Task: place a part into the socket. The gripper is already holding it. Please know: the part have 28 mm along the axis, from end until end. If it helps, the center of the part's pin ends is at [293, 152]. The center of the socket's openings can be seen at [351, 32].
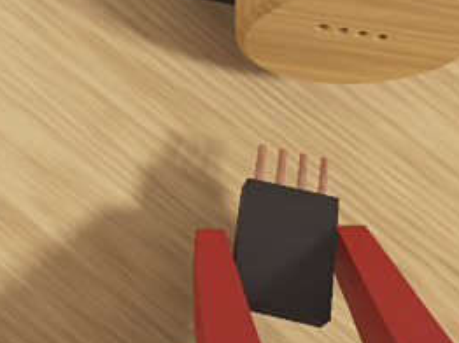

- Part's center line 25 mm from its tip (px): [278, 297]
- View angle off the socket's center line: 64.4 deg
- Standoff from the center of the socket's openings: 0.0170 m
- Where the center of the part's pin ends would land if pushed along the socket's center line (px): [289, 61]
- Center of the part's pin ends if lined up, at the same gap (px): [359, 130]
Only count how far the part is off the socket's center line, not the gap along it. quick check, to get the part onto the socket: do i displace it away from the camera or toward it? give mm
toward the camera, 10.3 mm
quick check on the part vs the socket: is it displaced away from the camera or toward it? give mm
away from the camera, 10.3 mm
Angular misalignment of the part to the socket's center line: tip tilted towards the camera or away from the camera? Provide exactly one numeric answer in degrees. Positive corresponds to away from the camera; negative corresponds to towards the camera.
7.9
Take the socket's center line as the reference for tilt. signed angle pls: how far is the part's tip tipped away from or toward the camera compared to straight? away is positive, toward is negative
+7.9°
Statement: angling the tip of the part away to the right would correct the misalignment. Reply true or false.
false
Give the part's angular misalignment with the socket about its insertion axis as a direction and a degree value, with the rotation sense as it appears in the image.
anticlockwise 12.8 deg
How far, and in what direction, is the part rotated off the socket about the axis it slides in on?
12.8 degrees counterclockwise
